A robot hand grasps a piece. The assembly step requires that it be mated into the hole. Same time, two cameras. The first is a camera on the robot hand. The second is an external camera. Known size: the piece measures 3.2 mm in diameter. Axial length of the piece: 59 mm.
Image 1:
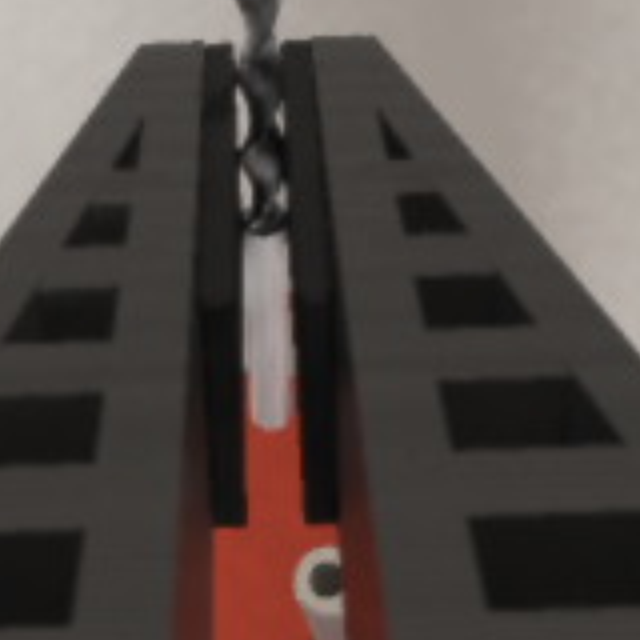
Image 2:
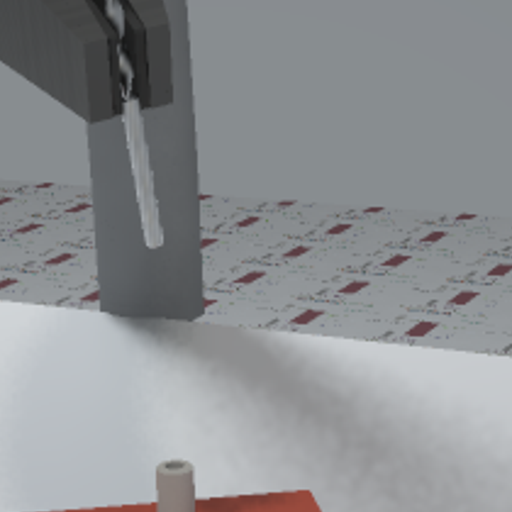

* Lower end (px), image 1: (271, 414)
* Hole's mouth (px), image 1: (327, 580)
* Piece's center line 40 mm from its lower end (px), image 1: (258, 84)
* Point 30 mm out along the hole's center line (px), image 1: (279, 452)
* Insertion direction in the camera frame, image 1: [0.18, 0.65, 0.74]
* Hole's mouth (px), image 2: (174, 465)
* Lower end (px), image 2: (155, 244)
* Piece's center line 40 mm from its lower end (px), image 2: (114, 18)
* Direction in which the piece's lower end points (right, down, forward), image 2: [0.15, 0.88, 0.46]
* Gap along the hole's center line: 41.3 mm
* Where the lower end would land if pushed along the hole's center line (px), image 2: (165, 463)
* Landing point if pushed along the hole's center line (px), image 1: (339, 599)
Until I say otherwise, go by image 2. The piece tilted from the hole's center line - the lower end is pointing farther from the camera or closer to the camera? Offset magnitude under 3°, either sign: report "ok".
Farther
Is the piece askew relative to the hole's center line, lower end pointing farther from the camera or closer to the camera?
Farther
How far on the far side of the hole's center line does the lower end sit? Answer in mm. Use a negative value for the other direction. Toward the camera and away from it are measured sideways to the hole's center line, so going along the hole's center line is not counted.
1.6
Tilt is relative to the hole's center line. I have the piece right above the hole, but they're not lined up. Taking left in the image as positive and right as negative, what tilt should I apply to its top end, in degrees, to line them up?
-7°
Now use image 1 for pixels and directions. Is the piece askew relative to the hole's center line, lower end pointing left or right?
Left
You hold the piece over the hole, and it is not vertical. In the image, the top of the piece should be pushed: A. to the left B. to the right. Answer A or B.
A
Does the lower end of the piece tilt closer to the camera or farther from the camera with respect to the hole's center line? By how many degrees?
Closer, 1°
